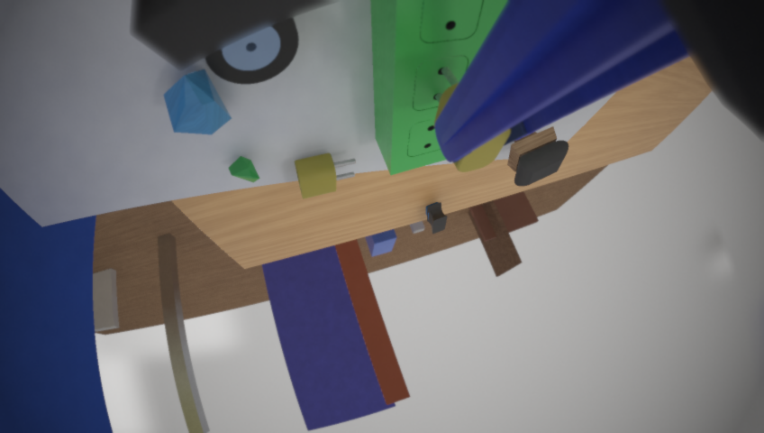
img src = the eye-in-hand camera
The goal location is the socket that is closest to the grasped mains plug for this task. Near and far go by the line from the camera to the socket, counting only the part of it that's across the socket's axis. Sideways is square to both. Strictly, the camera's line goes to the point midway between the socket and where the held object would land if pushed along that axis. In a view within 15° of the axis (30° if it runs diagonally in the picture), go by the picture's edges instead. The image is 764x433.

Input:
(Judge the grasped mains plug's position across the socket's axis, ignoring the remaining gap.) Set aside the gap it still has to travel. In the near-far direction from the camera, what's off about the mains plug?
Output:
It's too near the camera.
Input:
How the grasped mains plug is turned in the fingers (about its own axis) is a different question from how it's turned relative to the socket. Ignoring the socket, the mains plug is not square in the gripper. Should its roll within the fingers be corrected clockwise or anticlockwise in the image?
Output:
Anticlockwise
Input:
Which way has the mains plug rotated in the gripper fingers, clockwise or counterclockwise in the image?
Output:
Clockwise
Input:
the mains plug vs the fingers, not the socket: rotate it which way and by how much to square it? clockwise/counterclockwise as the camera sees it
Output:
counterclockwise, 9°
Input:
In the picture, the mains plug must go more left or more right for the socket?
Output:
More left
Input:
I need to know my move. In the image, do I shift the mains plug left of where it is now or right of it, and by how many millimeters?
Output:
Left of it, 1 mm
